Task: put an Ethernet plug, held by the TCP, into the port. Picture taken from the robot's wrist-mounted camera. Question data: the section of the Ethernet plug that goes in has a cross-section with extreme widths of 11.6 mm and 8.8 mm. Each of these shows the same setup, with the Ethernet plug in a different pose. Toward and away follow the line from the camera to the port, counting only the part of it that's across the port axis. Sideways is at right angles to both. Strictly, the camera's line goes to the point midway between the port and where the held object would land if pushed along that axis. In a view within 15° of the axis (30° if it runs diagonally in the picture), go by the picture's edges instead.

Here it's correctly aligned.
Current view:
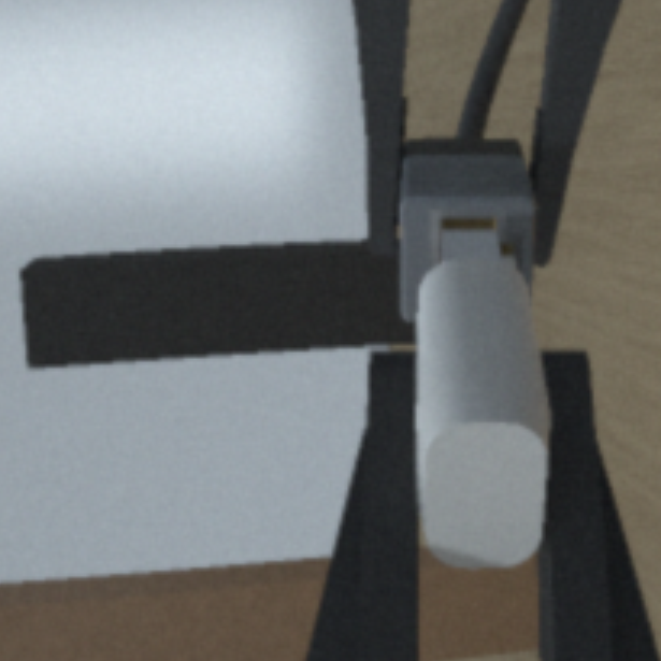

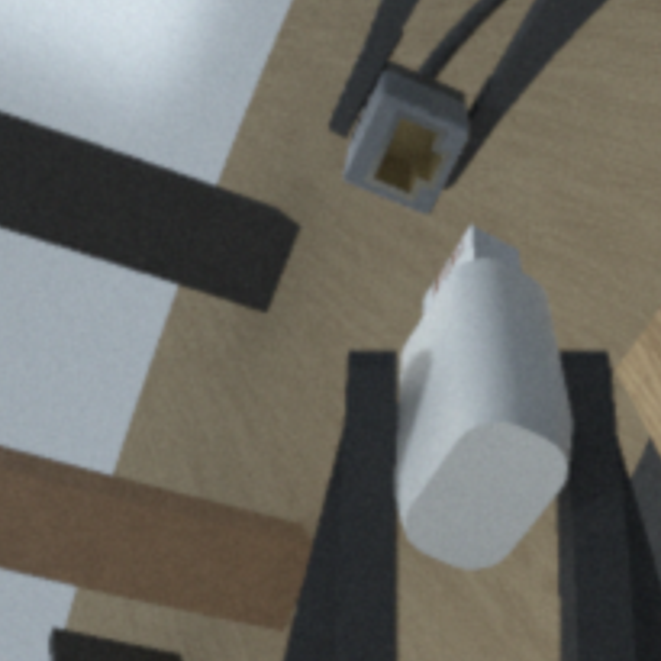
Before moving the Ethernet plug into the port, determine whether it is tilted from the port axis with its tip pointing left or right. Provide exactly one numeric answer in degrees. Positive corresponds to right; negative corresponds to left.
0

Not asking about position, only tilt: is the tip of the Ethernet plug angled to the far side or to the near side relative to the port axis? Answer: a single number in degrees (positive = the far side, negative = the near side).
0

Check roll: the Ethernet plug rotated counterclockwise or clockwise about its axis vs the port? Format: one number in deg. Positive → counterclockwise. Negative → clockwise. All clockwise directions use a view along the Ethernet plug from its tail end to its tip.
-5

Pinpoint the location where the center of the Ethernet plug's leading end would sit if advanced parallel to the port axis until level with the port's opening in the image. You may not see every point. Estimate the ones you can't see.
(459, 136)

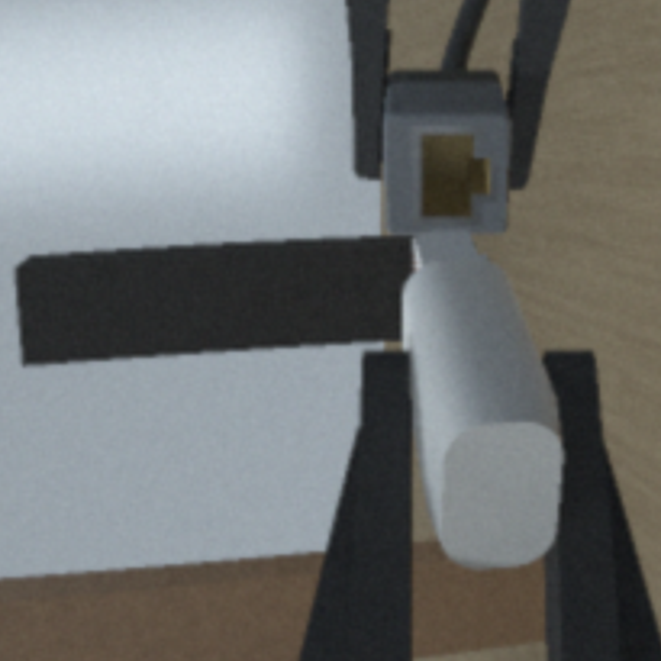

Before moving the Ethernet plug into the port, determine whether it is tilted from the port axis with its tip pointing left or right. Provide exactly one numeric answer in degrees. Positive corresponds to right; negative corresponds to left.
-6

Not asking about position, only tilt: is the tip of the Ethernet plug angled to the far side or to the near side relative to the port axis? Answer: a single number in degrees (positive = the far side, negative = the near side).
-1

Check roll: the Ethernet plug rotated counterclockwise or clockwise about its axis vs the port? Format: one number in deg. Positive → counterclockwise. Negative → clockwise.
0

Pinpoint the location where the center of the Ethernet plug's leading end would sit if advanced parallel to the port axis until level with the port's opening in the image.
(439, 223)

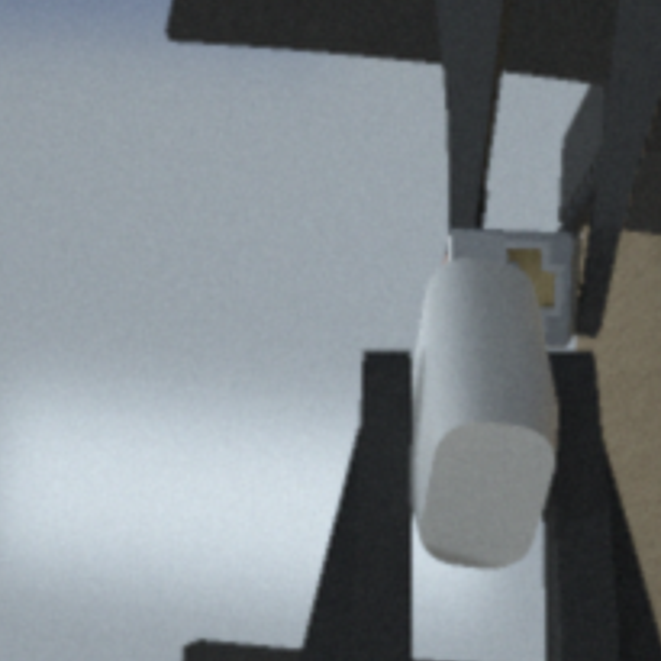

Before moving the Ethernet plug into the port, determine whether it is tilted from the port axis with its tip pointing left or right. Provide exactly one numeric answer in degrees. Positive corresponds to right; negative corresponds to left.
-10

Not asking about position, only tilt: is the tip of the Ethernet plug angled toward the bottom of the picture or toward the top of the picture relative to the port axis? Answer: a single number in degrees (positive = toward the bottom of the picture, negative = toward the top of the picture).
-24

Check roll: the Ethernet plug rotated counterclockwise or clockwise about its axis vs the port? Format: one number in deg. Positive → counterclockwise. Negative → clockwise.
-9

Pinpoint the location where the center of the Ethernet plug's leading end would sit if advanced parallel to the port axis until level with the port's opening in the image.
(497, 268)

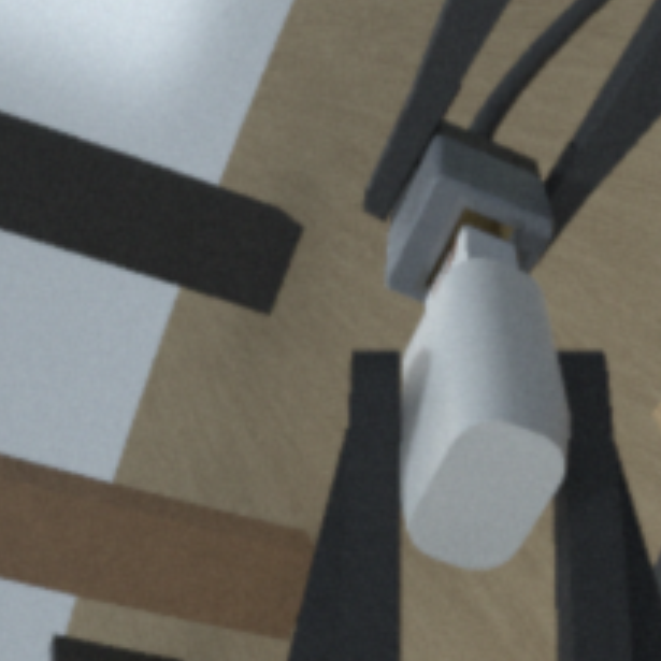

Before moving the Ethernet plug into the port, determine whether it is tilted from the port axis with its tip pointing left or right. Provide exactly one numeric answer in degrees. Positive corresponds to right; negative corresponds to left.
0

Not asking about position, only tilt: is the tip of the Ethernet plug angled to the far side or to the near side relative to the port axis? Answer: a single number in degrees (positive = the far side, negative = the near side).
0

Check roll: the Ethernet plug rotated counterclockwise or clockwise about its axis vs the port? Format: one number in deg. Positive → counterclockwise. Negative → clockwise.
0

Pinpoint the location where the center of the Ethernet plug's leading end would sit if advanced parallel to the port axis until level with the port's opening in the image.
(467, 256)

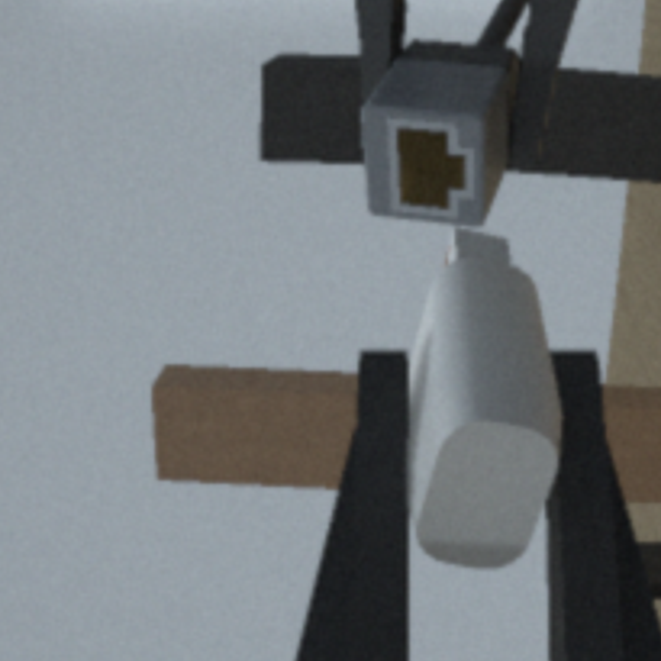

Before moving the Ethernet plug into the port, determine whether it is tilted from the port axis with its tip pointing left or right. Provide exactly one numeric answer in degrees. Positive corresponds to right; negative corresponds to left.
-10

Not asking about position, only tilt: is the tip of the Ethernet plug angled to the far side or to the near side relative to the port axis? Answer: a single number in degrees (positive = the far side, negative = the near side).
14

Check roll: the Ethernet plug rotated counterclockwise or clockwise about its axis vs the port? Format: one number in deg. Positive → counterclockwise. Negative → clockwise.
-14

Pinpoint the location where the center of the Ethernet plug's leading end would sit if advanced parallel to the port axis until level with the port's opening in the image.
(494, 209)

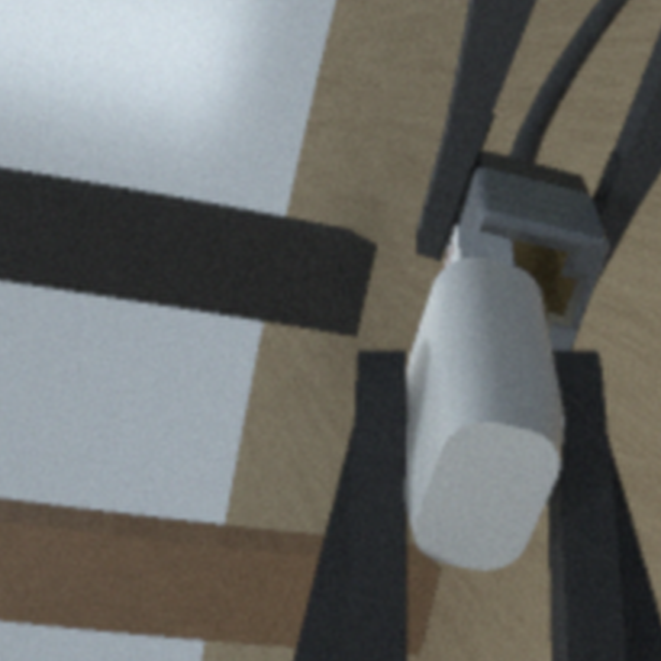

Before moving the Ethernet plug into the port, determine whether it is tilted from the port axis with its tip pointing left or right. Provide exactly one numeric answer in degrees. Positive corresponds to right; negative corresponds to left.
0

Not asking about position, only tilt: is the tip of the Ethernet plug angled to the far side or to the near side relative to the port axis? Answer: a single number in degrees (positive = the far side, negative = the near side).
0

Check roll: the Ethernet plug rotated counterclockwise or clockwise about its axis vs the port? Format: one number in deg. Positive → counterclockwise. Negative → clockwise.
-2

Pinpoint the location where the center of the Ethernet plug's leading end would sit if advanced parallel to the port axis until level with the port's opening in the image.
(468, 267)

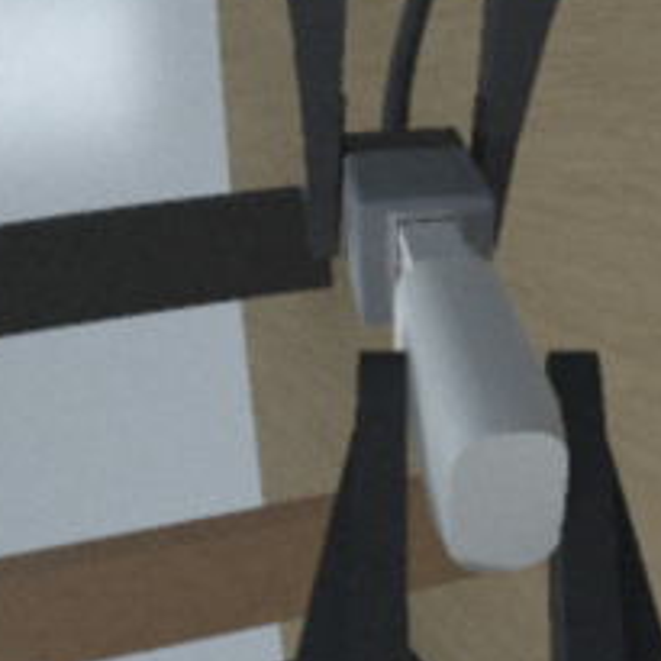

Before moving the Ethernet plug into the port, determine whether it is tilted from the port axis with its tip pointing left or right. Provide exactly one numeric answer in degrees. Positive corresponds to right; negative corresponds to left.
0

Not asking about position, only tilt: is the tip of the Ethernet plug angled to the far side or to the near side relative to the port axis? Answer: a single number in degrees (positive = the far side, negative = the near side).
0

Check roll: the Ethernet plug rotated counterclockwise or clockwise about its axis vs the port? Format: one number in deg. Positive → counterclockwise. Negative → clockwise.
0

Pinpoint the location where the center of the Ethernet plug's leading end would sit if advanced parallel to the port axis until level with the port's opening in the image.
(426, 263)
